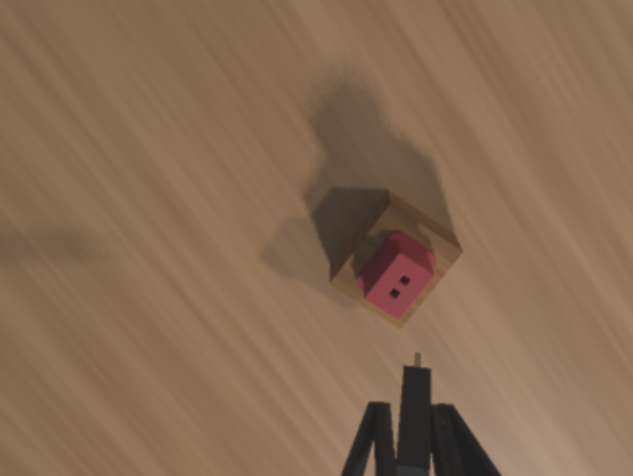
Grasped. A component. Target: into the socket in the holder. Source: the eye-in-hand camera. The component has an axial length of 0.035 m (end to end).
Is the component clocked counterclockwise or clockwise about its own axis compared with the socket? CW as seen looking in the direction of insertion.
Counterclockwise
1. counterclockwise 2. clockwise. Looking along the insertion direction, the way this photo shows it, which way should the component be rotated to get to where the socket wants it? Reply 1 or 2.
2
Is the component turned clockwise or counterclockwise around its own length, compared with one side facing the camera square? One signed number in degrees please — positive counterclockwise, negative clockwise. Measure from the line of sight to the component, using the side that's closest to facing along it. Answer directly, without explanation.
-0.9
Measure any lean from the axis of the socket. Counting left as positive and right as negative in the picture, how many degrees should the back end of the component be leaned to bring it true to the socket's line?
-8.8°
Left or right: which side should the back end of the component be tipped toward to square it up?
Right
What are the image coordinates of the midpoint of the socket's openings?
(399, 287)
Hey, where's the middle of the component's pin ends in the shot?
(417, 364)
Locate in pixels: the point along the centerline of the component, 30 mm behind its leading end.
(412, 467)
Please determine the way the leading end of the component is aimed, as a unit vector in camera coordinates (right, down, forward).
[0.15, -0.24, 0.96]
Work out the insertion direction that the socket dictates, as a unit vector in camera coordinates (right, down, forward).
[-0.01, -0.23, 0.97]
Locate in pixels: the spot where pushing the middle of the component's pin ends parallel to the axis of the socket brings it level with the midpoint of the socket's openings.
(402, 287)
